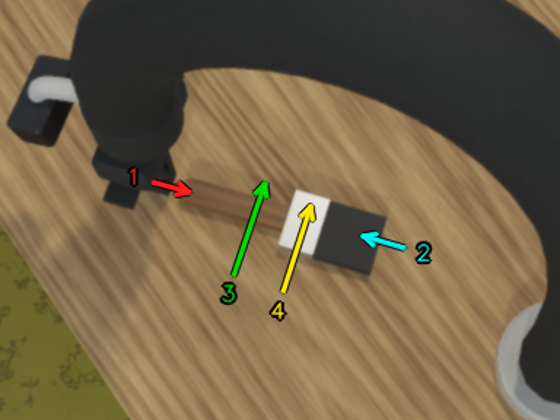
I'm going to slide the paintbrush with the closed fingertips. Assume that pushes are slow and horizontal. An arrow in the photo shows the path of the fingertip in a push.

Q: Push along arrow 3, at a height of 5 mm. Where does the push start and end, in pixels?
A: From (234, 274) to (264, 183)

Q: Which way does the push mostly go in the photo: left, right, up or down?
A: up

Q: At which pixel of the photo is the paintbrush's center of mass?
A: (296, 222)

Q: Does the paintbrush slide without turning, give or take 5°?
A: No.
